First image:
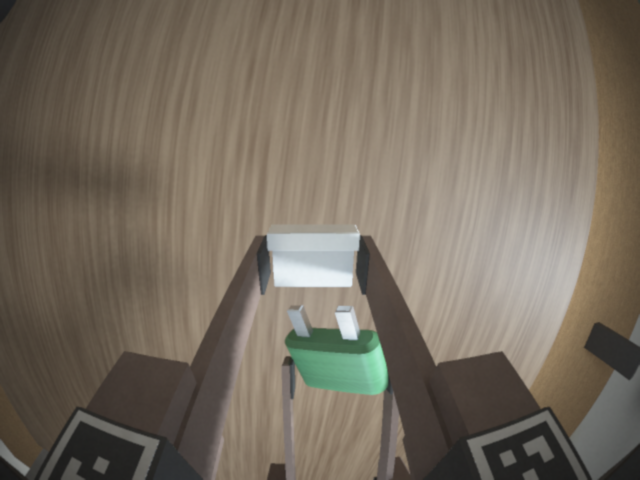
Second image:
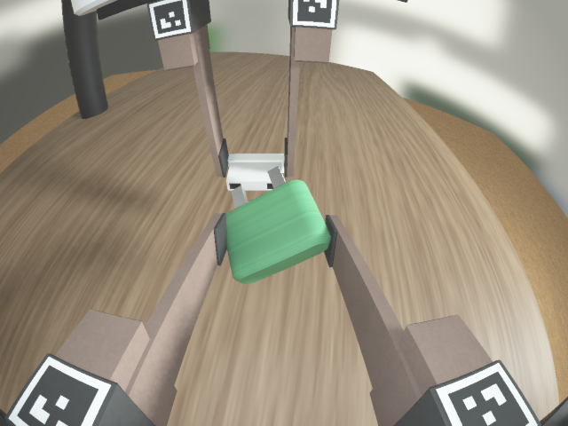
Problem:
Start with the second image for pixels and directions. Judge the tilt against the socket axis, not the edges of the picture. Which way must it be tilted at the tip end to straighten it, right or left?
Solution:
right
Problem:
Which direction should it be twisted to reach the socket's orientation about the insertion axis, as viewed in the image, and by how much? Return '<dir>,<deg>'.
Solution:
clockwise,23
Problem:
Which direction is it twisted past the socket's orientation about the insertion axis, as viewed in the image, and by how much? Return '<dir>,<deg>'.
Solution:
counterclockwise,23
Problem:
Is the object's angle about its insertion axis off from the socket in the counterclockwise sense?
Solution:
Yes.
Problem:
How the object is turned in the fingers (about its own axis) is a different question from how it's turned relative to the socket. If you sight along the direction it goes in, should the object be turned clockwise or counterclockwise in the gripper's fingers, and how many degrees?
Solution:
Clockwise, 24 degrees
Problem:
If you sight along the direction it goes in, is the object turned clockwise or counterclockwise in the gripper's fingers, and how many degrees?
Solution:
Counterclockwise, 24 degrees
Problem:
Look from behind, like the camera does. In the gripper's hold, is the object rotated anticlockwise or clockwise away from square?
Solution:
It's rotated anticlockwise by 24 degrees.
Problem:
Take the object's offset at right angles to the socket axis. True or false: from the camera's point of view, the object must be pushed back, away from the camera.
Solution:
True
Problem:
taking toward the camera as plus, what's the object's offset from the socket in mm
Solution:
+10.9 mm
